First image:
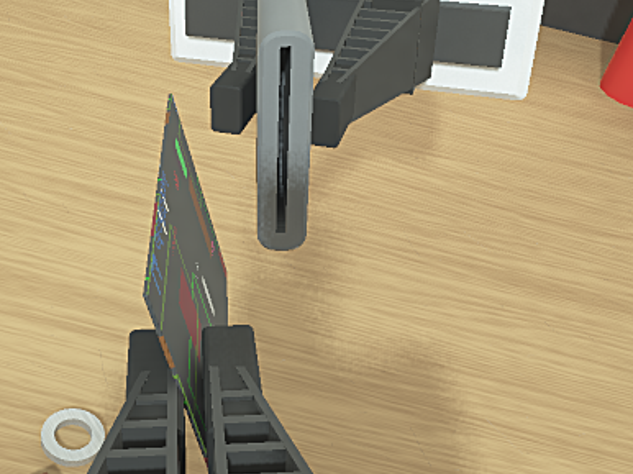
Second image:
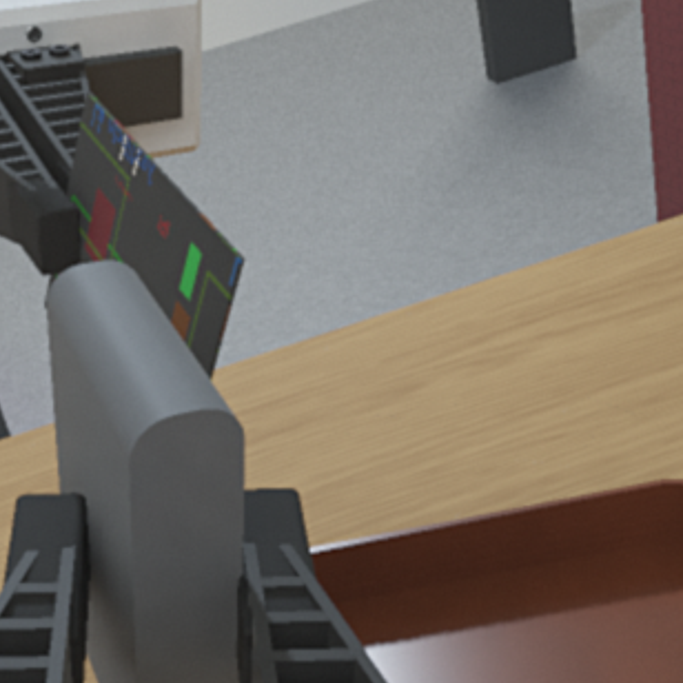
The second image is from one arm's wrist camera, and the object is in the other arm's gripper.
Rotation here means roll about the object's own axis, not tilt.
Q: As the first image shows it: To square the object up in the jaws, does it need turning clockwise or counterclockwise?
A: clockwise
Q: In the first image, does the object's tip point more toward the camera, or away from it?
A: away
